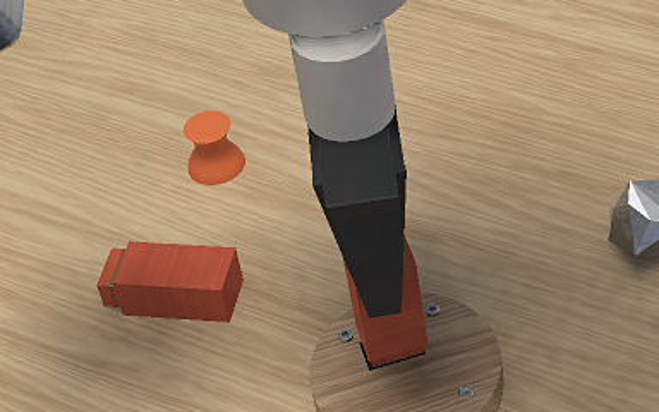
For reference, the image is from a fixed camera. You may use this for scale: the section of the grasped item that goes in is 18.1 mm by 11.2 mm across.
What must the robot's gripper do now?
It's lined up and straight, so push it straight in.

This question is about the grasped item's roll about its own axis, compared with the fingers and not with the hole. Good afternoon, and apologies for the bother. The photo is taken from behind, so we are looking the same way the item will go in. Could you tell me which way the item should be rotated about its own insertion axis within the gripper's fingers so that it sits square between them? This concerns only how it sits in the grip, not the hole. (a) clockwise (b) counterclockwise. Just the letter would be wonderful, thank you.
a

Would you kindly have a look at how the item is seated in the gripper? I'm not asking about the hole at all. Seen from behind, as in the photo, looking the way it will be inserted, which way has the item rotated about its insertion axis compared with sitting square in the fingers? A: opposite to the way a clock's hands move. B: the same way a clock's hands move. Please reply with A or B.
A

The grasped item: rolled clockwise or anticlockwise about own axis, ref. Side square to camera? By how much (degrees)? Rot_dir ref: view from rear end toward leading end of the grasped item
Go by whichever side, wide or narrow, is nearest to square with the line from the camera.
9° anticlockwise

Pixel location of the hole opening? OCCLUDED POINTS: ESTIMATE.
(392,348)

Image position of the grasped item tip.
(393,348)

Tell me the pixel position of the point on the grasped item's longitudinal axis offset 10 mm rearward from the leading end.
(390,329)

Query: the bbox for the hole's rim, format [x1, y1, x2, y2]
[359, 326, 426, 370]

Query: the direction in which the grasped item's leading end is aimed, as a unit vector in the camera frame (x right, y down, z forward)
[0.09, 0.73, 0.68]

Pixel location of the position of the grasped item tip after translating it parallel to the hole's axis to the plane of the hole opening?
(393,348)

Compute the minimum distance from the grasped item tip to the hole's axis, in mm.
0.6

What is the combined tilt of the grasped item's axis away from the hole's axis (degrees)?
0
